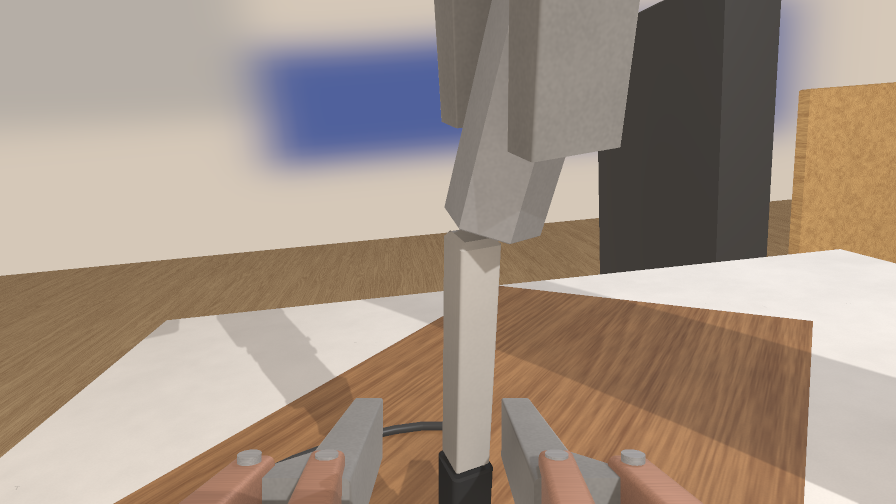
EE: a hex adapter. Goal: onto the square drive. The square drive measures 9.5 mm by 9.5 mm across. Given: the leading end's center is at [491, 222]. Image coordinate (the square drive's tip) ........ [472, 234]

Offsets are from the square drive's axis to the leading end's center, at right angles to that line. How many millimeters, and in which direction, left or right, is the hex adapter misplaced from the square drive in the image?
4 mm, right

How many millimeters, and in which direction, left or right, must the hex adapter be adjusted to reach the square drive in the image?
4 mm, left

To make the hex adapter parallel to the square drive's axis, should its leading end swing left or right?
right

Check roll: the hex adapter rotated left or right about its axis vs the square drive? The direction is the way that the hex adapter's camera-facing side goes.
right

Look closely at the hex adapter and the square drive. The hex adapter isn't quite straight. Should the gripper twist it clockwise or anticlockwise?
clockwise

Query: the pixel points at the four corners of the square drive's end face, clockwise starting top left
[447, 230], [480, 225], [497, 238], [463, 243]

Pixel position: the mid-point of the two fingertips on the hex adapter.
[520, 132]

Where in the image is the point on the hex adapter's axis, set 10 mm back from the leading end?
[503, 177]

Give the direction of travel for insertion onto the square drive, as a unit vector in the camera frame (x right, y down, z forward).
[-0.01, 0.91, 0.41]

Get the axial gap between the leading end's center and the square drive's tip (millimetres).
3 mm

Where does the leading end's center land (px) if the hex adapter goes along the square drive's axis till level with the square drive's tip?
[490, 236]
